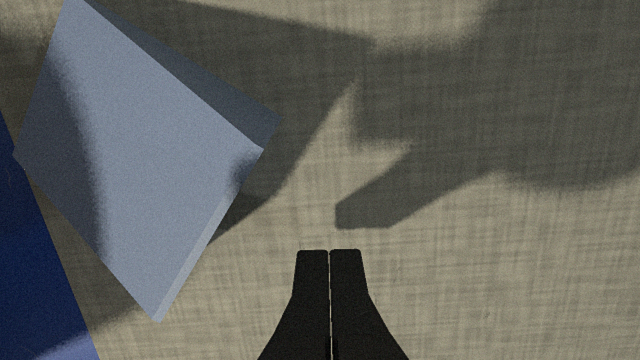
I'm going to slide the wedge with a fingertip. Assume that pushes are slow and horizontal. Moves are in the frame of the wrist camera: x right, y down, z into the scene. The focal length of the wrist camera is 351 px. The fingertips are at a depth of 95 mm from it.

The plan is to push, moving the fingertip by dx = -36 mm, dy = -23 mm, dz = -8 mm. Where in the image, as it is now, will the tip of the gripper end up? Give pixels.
(184, 175)

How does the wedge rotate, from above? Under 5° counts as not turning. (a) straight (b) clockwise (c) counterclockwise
a

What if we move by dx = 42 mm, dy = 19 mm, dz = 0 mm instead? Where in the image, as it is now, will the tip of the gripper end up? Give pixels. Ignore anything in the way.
(483, 332)

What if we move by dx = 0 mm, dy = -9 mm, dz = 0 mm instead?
(329, 227)

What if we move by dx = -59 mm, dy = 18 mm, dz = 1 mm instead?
(115, 328)

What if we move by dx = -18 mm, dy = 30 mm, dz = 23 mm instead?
(274, 335)
